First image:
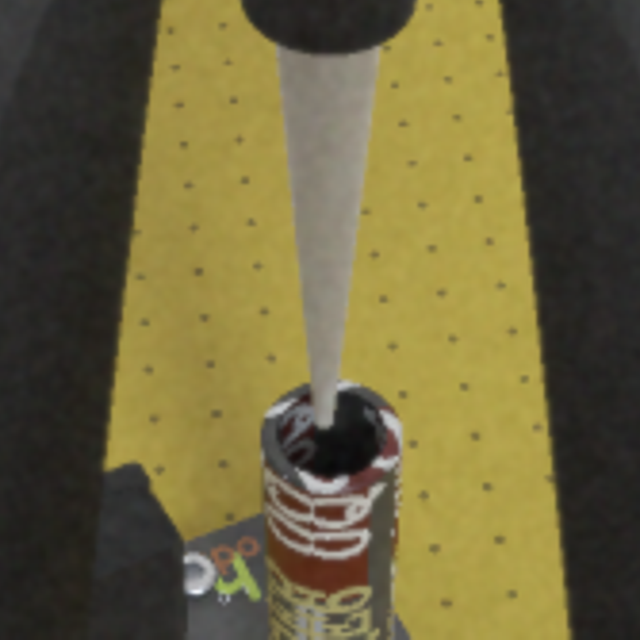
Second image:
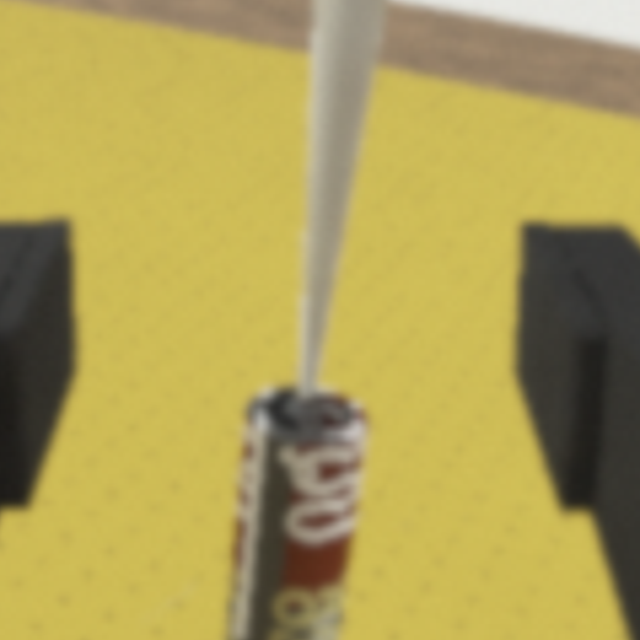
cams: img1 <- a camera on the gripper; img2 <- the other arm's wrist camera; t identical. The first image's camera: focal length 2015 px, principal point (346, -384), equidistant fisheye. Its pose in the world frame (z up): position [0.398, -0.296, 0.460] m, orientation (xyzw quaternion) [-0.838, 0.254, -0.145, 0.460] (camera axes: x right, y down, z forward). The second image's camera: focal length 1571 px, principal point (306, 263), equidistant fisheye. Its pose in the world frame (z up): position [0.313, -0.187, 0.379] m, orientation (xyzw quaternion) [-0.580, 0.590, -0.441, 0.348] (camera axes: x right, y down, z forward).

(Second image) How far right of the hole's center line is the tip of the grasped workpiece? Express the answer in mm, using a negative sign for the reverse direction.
-0.3
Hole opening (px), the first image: (331, 433)
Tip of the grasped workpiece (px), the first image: (323, 420)
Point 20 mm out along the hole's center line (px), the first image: (332, 301)
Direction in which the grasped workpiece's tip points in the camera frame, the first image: [-0.01, 0.85, 0.53]
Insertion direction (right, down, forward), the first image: [-0.01, 0.85, 0.53]
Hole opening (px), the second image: (307, 411)
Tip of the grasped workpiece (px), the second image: (306, 395)
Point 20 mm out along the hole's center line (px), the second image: (327, 233)
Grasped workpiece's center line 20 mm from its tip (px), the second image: (326, 214)
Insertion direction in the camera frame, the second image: [-0.10, 0.92, 0.37]
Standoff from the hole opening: 2.1 mm
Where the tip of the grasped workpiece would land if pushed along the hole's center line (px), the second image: (304, 413)
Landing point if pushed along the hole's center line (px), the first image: (323, 433)
